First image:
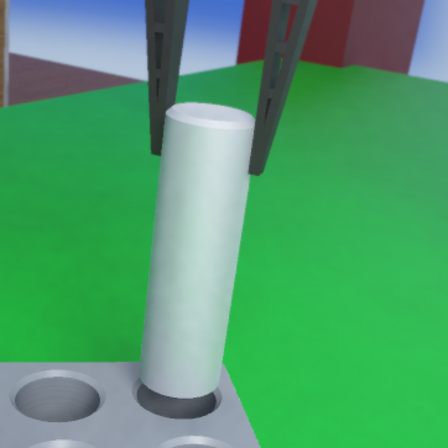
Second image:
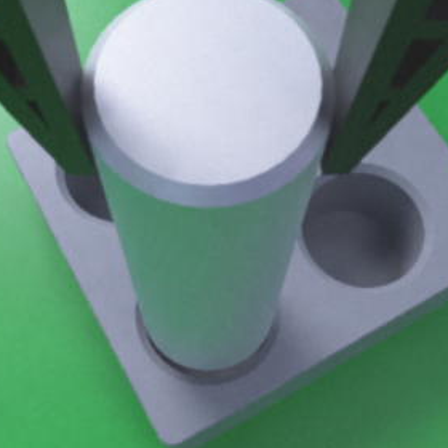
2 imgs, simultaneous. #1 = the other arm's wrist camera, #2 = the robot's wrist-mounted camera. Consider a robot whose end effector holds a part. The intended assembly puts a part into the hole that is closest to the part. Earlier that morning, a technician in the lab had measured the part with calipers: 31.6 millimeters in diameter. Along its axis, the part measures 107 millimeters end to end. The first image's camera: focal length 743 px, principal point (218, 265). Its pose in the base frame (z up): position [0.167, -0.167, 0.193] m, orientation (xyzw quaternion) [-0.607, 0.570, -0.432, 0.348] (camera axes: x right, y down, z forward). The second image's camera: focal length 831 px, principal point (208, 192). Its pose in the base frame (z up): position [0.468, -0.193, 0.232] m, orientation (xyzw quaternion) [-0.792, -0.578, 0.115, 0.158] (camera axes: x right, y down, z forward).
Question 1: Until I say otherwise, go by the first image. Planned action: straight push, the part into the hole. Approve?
Yes. It's lined up and straight, so slide it straight in.

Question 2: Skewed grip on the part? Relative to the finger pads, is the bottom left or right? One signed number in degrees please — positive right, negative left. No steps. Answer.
0
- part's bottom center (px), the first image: (178, 380)
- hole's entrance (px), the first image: (177, 392)
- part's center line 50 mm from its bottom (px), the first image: (193, 264)
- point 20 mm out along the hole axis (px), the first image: (182, 349)
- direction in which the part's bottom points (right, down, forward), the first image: [-0.13, 0.91, 0.38]
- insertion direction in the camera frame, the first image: [-0.13, 0.91, 0.39]
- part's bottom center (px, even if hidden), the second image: (207, 305)
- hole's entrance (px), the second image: (207, 312)
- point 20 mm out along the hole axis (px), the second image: (207, 289)
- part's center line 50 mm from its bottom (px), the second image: (207, 236)
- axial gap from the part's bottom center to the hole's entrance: 0.6 cm
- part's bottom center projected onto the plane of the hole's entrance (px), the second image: (207, 312)
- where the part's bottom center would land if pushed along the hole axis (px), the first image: (177, 392)

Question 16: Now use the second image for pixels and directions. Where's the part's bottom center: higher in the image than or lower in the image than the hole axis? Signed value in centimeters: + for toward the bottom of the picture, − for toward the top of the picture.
0.0
